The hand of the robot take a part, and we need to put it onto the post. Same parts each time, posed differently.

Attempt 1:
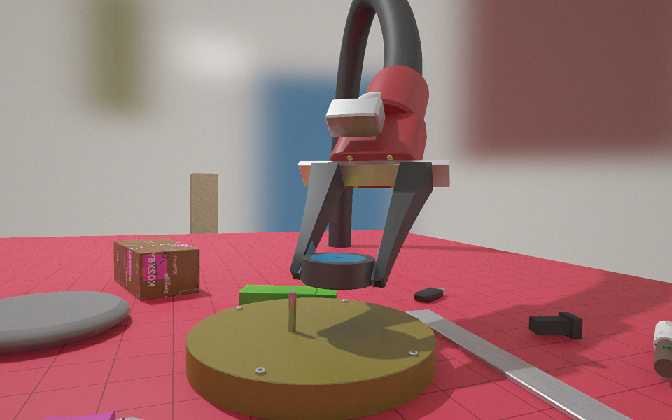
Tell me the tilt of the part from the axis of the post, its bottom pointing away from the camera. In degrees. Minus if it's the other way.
0
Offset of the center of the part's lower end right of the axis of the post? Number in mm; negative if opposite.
+30
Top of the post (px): (292, 291)
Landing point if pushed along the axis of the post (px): (337, 291)

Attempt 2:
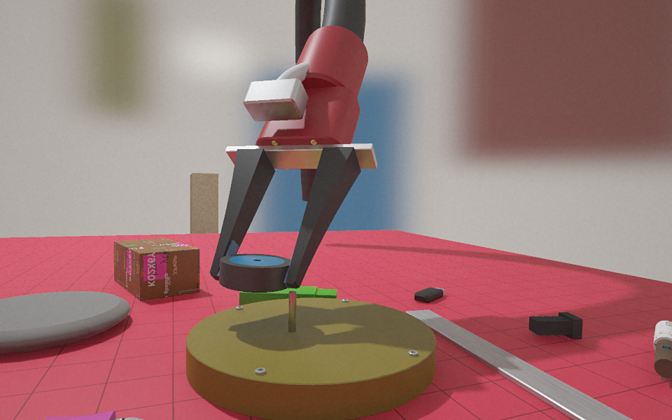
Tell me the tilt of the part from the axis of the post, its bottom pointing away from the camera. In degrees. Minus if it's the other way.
+1
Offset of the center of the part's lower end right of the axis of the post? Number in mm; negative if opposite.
-24
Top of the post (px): (292, 291)
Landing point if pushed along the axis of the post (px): (255, 287)

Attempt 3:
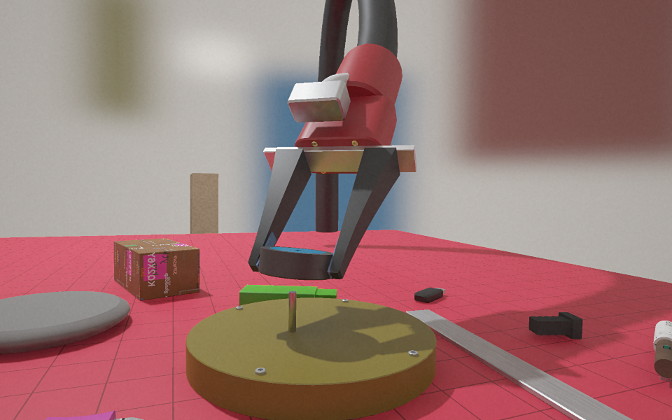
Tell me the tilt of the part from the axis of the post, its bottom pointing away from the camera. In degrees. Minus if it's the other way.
-4
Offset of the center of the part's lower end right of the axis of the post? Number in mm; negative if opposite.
+2
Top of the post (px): (292, 291)
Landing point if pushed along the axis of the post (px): (295, 291)

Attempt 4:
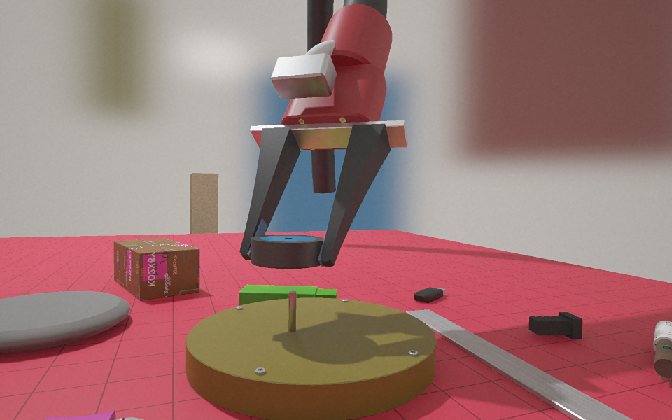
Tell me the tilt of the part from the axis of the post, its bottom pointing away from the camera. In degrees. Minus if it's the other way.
0
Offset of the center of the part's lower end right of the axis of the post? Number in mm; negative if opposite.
-3
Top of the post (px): (292, 291)
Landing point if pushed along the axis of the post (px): (287, 291)

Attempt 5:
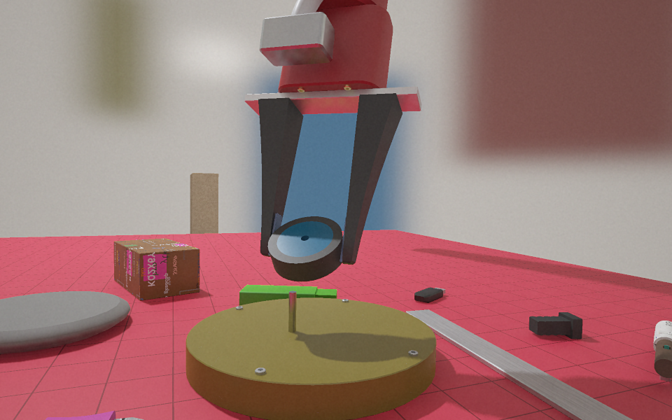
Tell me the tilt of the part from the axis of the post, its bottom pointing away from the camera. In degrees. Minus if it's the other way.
+30
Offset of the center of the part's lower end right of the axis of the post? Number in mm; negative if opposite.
+11
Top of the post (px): (292, 291)
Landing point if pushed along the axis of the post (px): (308, 290)

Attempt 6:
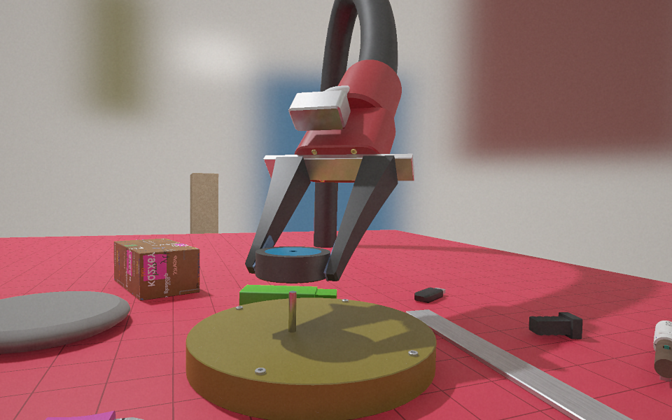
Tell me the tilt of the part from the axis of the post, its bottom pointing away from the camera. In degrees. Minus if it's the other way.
0
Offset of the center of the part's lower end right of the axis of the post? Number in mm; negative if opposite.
0
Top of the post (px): (292, 291)
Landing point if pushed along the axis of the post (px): (292, 291)

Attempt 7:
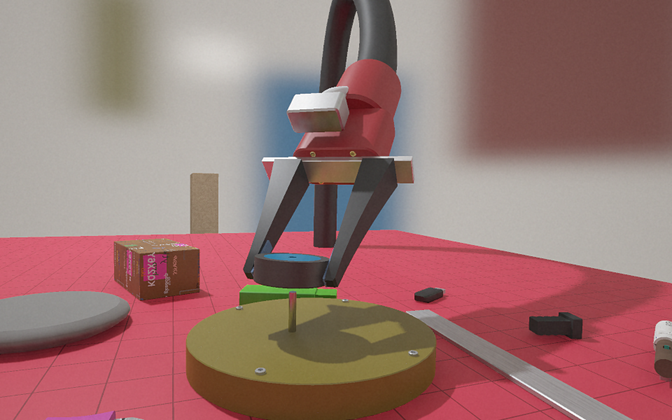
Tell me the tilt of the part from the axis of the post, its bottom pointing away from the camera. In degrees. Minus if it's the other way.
-2
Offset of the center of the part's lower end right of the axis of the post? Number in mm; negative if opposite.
-1
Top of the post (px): (292, 291)
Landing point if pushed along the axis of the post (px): (291, 292)
